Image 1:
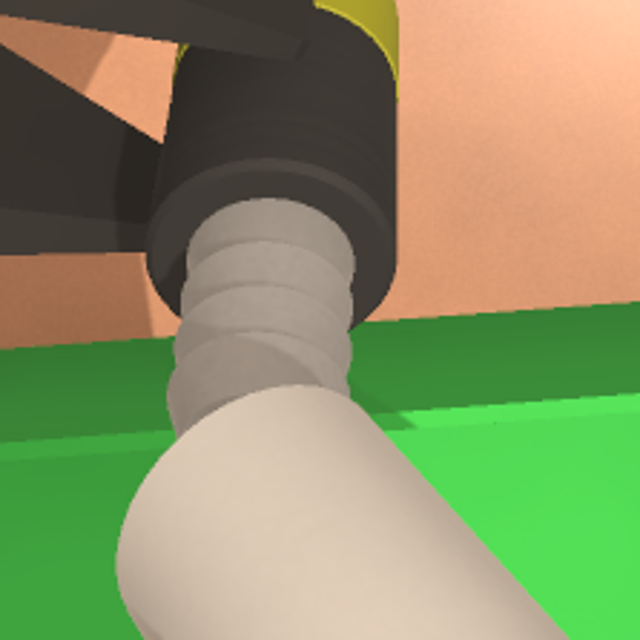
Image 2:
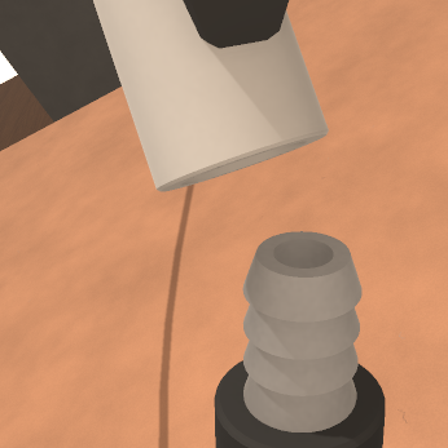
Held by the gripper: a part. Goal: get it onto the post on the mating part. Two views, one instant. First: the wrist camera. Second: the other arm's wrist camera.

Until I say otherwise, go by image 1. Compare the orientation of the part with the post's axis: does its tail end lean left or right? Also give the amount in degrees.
29 degrees right
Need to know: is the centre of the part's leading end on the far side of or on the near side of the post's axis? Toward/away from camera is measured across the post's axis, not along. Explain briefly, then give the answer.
Image 1: leading end at (254, 515), post at (254, 447)
Image 2: leading end at (244, 163), post at (303, 253)
Let g be the gap along the axis, d the offset away from image 1's camera, and s the offset to the right in image 1
s ≈ 0.3 mm
In image 1 it looks 3.7 mm out along the axis: 0.74 g + 0.67 d = 3.7
In image 2 it looks -5.7 mm across the axis (right is positive): 0.95 d - 0.33 s = -5.7
Solving: g = 10.3 mm, d = -5.9 mm
Answer: Near side
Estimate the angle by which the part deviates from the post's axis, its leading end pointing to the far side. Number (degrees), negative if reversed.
+14
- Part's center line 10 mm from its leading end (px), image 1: (336, 627)
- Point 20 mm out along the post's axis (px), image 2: (308, 59)
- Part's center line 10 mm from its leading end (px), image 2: (210, 63)
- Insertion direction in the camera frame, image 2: [-0.02, 0.94, 0.35]
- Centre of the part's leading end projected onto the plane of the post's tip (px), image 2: (244, 259)
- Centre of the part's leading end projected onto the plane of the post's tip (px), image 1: (265, 381)
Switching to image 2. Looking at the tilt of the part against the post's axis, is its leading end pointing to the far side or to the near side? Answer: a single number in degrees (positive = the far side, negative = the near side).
-25
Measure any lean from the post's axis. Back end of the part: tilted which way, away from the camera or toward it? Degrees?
Away from the camera, 25°
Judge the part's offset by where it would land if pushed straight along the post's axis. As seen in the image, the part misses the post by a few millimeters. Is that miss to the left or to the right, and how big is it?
To the left, 5.8 mm
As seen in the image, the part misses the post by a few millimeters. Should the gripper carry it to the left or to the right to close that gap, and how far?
To the right, 5.8 mm
